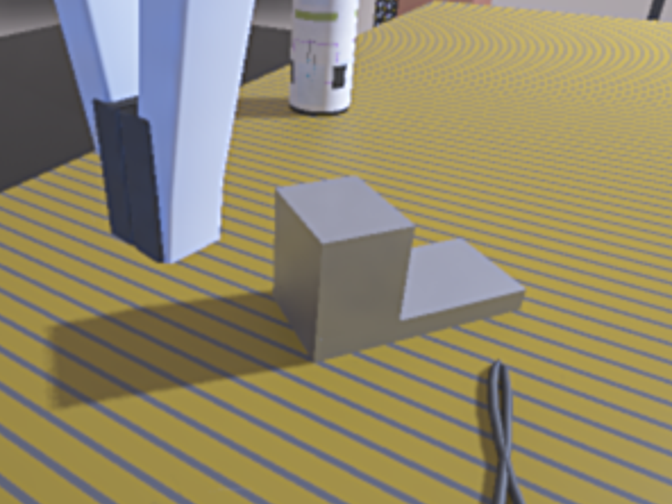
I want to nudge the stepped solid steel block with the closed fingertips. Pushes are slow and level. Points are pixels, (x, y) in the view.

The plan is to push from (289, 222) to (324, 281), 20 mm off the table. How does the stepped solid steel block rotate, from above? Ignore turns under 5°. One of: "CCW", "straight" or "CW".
CCW
